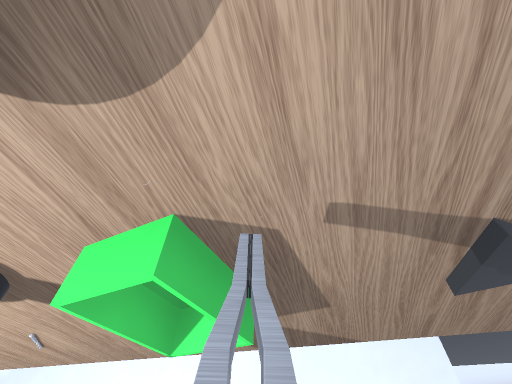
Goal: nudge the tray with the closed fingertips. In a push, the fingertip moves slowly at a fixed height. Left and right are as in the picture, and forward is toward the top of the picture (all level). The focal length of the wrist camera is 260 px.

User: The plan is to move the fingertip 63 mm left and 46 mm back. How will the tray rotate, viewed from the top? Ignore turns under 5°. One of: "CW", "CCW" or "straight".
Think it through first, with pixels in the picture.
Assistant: The push goes from [250, 244] to [153, 286].
In the picture, it goes mostly left.
The center of mass is at [173, 290]. Projected to the push's height, it's at [168, 310].
The push's line passes above the center of mass.
Pushing left, above the center of mass, turns it counterclockwise.
Answer: CCW
